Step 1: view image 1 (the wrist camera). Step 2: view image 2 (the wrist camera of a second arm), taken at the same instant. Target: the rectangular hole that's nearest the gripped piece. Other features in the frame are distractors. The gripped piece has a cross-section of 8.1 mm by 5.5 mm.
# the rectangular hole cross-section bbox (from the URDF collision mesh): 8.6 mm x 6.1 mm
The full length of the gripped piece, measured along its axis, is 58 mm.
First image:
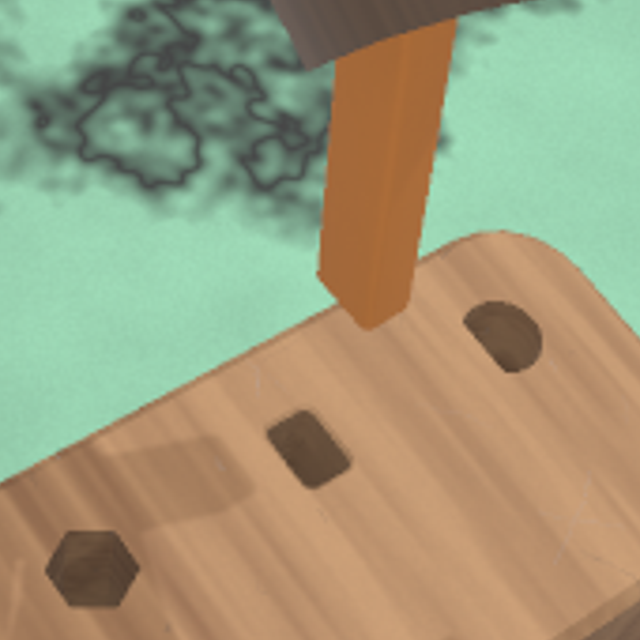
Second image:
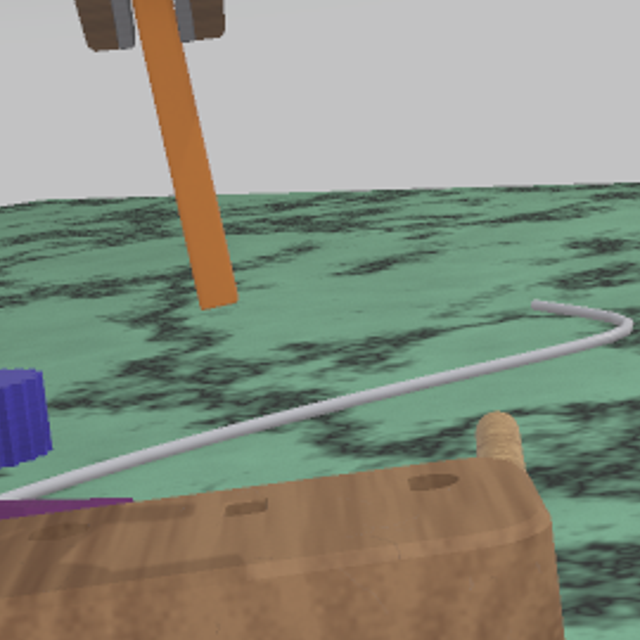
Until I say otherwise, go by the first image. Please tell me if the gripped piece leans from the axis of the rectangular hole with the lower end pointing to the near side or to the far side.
Far side

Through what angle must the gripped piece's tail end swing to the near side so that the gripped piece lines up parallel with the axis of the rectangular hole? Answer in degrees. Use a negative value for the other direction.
-3

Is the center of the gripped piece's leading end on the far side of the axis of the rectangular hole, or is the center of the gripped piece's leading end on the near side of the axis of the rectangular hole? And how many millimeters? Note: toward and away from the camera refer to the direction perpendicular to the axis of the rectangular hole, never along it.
0.3 mm to the near side

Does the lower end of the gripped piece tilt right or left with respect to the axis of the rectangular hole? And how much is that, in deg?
5° right

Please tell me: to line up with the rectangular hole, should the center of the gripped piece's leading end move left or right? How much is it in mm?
0.7 mm left

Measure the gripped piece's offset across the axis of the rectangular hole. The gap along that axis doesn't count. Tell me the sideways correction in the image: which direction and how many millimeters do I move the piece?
Left, 0.7 mm

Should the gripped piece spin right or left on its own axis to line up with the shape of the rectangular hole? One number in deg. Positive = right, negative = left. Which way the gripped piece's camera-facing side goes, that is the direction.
-1
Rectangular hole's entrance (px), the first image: (308, 447)
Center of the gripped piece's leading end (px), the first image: (362, 290)
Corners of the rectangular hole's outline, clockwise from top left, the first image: (262, 429), (308, 404), (354, 464), (309, 490)
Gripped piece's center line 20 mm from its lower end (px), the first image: (379, 159)
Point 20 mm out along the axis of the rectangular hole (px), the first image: (337, 347)
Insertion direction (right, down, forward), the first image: [-0.05, 0.49, 0.87]
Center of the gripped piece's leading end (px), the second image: (220, 304)
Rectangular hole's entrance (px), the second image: (244, 506)
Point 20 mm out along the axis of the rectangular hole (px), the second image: (227, 375)
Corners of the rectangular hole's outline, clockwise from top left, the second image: (225, 502), (265, 497), (264, 511), (223, 516)
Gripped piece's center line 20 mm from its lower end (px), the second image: (190, 171)
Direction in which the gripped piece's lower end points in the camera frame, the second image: [0.21, 0.98, 0.08]
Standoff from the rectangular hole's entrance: 30.8 mm
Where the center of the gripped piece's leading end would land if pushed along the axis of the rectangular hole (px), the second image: (246, 507)
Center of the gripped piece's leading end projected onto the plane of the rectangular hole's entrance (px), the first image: (314, 451)

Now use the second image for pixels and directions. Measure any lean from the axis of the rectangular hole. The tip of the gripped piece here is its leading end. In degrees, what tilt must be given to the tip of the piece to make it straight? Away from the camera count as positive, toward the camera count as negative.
+2°

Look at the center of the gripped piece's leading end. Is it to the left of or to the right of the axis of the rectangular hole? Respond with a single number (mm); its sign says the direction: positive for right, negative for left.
+0.2
